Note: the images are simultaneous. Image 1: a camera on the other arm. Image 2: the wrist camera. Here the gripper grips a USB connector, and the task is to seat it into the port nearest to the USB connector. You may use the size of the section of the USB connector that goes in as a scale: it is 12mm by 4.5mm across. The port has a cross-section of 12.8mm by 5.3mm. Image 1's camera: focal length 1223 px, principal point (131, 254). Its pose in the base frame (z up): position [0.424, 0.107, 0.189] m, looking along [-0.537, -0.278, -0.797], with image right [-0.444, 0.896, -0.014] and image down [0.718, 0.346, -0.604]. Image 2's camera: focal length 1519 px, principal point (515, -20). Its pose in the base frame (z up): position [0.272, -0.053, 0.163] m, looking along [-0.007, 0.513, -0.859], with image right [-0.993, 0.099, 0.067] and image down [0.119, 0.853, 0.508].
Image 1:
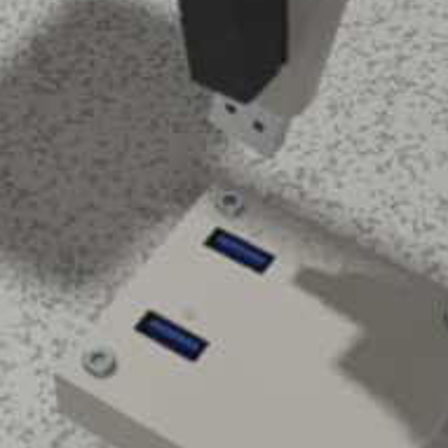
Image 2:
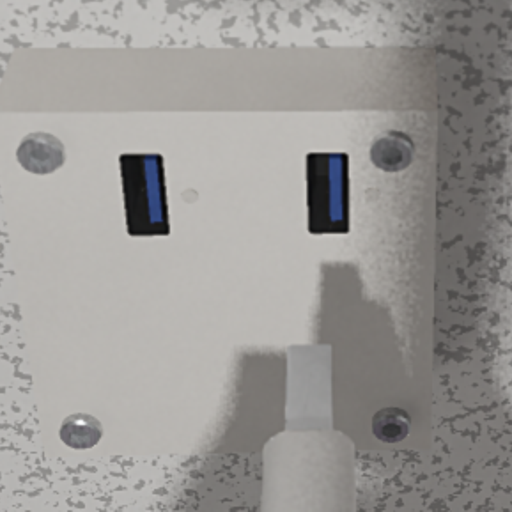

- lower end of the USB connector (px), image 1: (245, 133)
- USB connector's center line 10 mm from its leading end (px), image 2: (307, 461)
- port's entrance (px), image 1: (239, 250)
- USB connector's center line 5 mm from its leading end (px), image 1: (251, 112)

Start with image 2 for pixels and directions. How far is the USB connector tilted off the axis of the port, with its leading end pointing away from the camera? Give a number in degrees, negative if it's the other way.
-6.5

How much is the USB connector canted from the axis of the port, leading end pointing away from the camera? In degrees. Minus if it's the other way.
-6.5

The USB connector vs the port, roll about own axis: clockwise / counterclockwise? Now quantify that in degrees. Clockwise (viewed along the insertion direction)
3.2° clockwise
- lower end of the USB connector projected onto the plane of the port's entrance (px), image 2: (320, 192)

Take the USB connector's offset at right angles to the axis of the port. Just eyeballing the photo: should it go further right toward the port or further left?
It should go further right.

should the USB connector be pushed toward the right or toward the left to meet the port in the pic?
toward the right
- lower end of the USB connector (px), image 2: (307, 380)
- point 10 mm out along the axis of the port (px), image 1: (242, 215)
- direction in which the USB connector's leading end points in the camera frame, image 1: [-0.11, 0.58, 0.81]

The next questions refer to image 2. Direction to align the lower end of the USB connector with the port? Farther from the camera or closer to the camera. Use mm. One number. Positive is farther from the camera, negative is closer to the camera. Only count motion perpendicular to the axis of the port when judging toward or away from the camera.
0.2
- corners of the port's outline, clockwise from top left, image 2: (305, 152), (349, 152), (350, 234), (307, 234)
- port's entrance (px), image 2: (328, 193)
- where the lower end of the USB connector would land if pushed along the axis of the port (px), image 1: (235, 252)
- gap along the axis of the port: 31.6 mm
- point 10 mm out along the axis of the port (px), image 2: (324, 247)

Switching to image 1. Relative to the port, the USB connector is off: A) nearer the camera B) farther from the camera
A

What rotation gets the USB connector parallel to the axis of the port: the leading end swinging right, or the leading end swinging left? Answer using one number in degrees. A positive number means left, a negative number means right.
-7.1

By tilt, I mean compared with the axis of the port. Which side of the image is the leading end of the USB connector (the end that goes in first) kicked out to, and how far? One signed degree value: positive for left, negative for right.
7.1°
